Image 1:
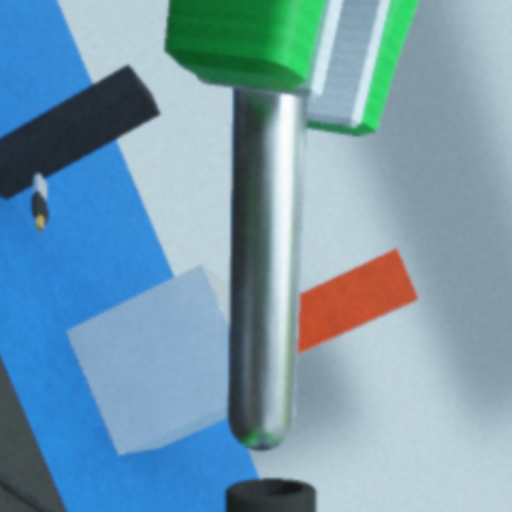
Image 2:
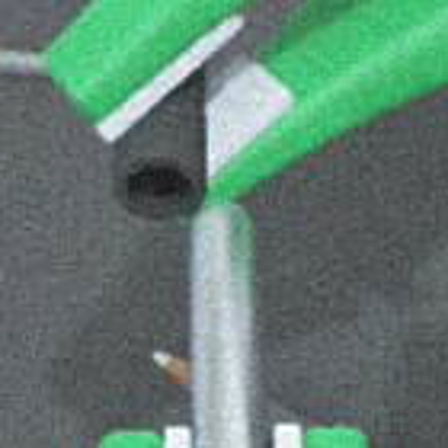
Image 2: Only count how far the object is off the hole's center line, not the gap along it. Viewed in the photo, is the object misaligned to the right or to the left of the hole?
Right
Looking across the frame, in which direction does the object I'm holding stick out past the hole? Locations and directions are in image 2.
To the right.
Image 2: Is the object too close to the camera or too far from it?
Too close
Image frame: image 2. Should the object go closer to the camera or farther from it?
Farther
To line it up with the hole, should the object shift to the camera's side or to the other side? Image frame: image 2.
the other side
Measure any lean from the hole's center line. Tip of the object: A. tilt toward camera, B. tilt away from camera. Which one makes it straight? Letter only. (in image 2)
A
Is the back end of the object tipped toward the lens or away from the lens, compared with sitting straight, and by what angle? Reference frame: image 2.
Toward the lens, 3°
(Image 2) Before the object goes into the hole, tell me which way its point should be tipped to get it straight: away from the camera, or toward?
Toward
